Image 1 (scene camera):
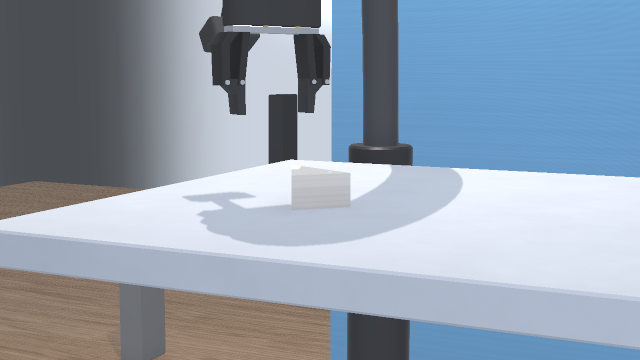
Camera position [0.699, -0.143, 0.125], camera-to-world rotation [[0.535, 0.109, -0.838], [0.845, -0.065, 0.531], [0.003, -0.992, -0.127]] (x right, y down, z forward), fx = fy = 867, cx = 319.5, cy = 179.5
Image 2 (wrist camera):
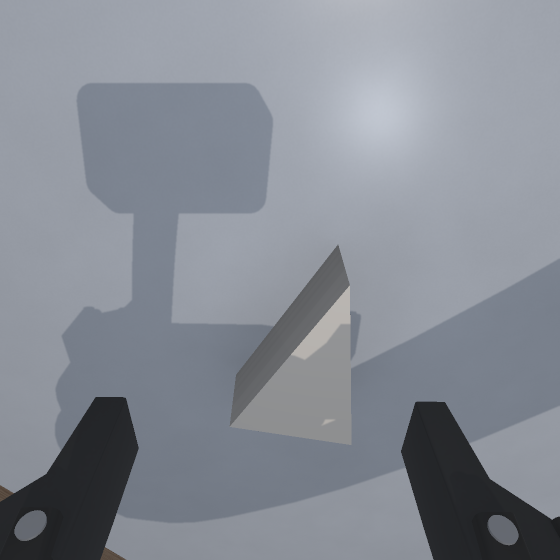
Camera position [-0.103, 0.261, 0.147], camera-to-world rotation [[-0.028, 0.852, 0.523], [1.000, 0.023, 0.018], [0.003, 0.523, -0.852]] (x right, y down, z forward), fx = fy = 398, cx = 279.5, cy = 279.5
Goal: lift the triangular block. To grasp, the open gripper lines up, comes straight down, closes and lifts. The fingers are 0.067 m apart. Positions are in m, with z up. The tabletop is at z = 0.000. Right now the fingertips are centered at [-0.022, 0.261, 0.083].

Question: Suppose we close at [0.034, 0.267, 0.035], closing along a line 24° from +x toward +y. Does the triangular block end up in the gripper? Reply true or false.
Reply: false
